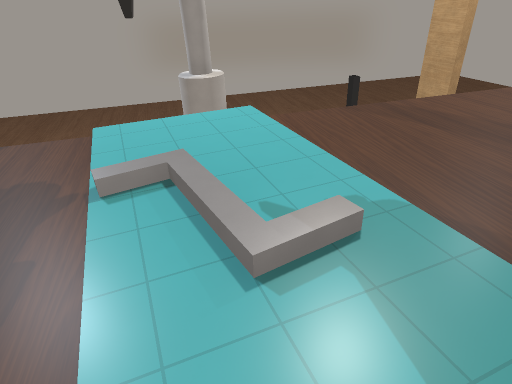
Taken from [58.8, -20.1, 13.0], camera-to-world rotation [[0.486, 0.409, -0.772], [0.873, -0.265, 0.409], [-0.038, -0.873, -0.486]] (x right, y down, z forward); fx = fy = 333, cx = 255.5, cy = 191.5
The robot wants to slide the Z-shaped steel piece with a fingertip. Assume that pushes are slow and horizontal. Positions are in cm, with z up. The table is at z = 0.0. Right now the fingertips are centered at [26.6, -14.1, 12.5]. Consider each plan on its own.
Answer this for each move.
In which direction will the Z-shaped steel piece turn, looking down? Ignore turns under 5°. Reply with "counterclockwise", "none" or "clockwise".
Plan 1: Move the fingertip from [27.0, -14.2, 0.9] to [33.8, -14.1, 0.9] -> none
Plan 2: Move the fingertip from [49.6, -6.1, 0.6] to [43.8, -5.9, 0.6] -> counterclockwise
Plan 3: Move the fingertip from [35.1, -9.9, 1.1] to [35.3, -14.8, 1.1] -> counterclockwise
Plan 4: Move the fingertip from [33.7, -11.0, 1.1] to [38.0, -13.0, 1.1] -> counterclockwise
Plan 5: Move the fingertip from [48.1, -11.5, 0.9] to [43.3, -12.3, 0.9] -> none
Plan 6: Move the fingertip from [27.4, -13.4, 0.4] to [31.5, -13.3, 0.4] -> none
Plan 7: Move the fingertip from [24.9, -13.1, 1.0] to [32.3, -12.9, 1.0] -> none
